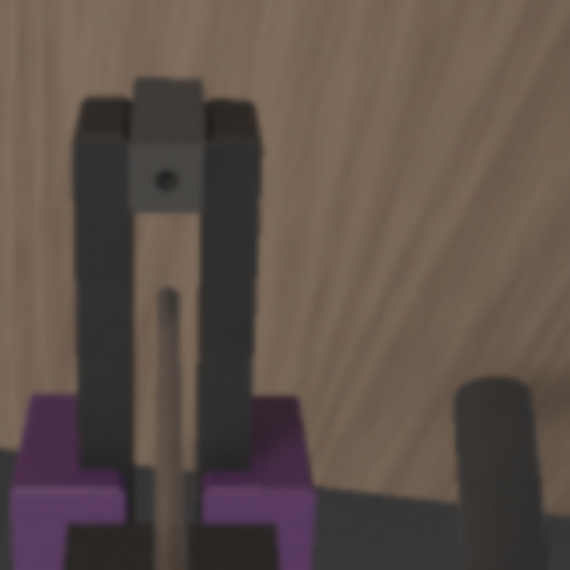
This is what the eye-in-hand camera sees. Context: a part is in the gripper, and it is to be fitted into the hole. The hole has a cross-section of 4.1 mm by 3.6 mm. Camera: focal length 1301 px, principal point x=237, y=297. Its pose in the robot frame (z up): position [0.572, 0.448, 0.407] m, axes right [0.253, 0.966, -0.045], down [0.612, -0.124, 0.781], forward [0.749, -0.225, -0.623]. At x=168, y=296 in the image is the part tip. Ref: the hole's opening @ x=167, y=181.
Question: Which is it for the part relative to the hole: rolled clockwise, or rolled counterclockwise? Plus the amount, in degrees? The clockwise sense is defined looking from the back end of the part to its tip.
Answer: Can't tell exactly from this view: probably between 12 deg clockwise and 26 deg counterclockwise. I'd look again from closer, or from another side.
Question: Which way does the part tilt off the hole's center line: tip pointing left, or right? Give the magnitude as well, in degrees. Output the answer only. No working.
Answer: Left, 1 deg
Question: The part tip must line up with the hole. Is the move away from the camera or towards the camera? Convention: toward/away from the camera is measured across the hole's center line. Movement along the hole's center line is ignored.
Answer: Towards
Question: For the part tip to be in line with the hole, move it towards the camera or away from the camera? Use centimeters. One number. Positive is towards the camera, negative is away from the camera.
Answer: 1.09
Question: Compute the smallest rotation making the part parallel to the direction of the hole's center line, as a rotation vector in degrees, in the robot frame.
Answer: [2, 4, 0]
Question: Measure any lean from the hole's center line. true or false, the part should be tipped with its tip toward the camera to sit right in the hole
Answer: true
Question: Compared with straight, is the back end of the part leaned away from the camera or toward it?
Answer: Toward the camera
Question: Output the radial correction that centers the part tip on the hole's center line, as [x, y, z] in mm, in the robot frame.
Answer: [-10.1, 2.6, -3.1]
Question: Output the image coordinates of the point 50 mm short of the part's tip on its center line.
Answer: x=169, y=517
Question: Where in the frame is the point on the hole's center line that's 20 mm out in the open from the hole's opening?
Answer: x=166, y=252
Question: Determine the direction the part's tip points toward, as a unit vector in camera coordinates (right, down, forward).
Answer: [-0.05, -0.50, 0.86]
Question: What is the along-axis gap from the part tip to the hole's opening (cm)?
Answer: 1.50 cm
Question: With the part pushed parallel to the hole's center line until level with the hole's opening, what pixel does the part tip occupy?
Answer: x=169, y=241
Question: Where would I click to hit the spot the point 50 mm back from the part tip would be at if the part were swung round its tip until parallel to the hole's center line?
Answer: x=165, y=542
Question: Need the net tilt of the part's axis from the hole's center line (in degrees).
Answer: 4 deg
